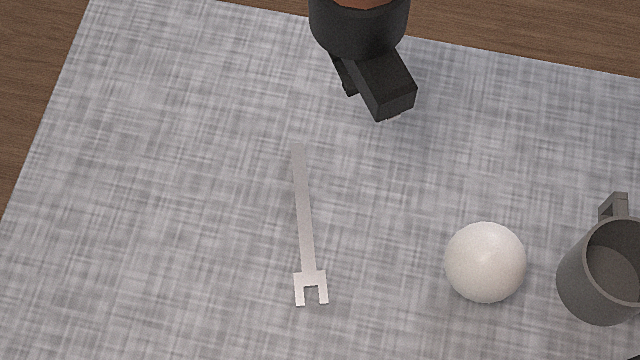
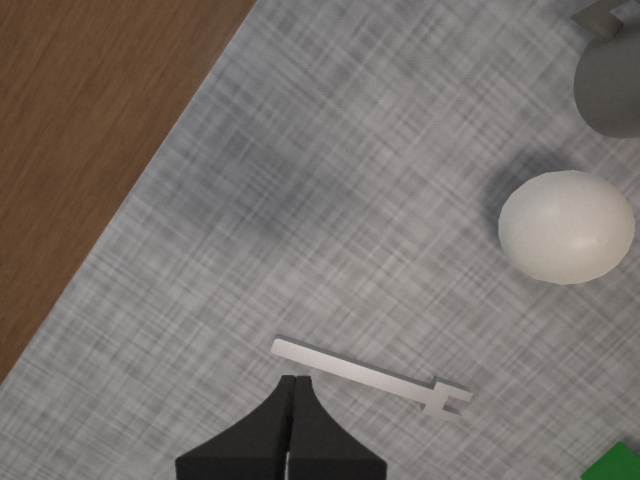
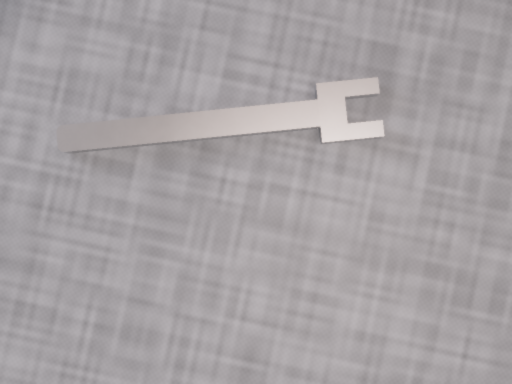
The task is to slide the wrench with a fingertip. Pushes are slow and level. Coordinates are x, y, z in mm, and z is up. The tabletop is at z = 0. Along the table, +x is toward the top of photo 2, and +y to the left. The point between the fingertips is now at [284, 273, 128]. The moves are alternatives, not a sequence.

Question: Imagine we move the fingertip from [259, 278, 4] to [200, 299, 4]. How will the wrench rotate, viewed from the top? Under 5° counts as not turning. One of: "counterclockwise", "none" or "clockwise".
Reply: counterclockwise

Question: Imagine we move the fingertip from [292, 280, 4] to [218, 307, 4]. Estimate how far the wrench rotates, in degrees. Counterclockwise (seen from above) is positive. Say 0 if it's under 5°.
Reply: 18

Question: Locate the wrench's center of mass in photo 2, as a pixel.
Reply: [378, 377]

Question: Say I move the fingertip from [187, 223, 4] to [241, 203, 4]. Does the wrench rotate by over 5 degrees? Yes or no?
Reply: Yes

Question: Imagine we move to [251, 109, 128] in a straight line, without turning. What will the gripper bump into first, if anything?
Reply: Nothing

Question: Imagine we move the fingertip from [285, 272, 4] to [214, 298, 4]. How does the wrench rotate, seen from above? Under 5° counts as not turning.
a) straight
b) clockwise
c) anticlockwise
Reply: c

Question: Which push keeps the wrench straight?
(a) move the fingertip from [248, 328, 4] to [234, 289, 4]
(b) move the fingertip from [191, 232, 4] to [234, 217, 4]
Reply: (a)

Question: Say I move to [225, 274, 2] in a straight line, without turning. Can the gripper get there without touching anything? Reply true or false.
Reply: false

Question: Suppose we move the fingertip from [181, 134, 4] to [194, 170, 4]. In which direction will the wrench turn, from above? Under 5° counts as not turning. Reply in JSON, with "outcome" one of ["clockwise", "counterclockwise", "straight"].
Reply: {"outcome": "straight"}

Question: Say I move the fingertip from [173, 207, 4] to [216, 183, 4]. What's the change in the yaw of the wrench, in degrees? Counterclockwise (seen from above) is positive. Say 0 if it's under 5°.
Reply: 21

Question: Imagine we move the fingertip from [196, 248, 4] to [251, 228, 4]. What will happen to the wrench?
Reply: It slides, and turns clockwise by about 35° (seen from above).

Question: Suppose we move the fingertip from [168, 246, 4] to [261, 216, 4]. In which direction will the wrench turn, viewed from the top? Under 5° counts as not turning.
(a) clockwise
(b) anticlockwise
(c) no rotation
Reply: a

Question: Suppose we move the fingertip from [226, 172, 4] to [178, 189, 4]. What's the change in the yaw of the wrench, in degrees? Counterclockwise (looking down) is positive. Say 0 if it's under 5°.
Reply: -26

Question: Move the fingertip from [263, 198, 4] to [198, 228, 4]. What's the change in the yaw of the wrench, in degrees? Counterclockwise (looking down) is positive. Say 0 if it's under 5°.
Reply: 19
